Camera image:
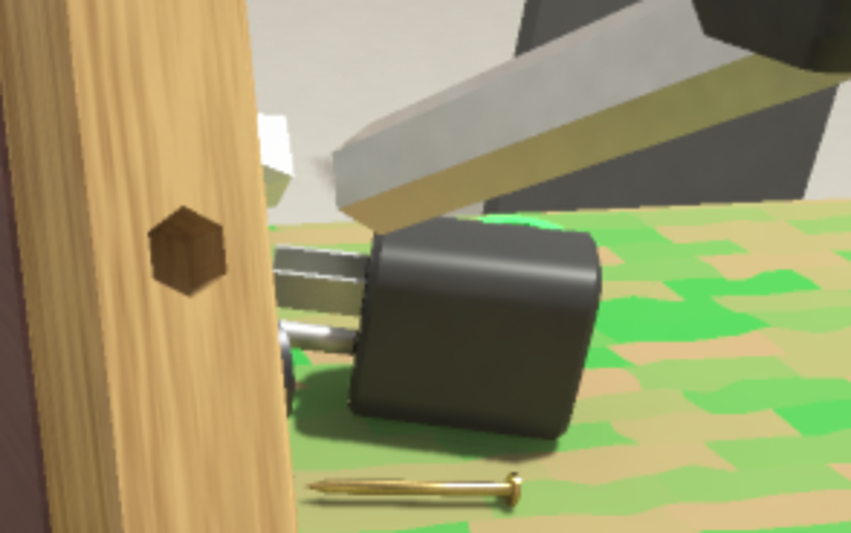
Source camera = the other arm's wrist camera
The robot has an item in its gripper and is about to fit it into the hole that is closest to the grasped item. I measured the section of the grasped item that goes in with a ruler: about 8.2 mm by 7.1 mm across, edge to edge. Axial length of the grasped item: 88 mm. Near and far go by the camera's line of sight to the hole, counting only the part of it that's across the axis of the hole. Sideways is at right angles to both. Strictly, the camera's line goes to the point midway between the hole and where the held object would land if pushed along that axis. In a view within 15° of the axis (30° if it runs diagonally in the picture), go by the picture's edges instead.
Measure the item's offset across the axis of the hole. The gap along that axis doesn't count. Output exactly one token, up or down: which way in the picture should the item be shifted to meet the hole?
up

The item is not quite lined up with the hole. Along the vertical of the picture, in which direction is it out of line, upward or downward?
Downward

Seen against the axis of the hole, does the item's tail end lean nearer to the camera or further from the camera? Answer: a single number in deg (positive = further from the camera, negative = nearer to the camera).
+5

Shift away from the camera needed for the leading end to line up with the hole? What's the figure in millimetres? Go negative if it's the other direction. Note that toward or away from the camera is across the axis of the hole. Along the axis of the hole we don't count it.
-1.4

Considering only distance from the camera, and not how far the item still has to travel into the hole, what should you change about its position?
Move it closer to the camera
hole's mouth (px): [187, 252]
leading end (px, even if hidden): [371, 180]
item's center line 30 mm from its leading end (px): [662, 67]
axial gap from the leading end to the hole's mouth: 33.6 mm
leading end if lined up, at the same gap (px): [350, 174]
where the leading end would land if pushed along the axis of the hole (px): [204, 257]
